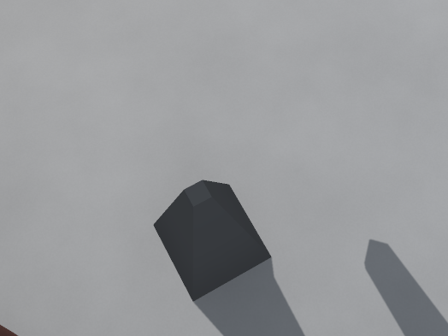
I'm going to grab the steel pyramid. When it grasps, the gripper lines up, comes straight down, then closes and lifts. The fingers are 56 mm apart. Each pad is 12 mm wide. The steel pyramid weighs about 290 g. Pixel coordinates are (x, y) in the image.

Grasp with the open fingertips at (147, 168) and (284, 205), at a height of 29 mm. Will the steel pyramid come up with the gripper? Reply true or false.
false
